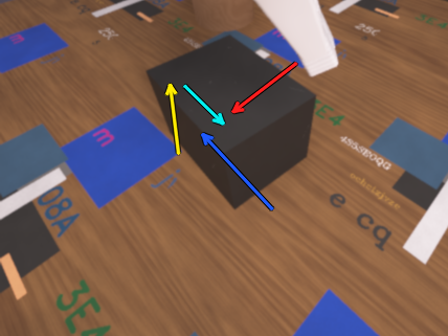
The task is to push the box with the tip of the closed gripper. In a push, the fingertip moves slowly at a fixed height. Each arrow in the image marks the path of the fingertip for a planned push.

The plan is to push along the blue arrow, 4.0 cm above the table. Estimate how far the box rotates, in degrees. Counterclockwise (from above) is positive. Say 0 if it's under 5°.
-38
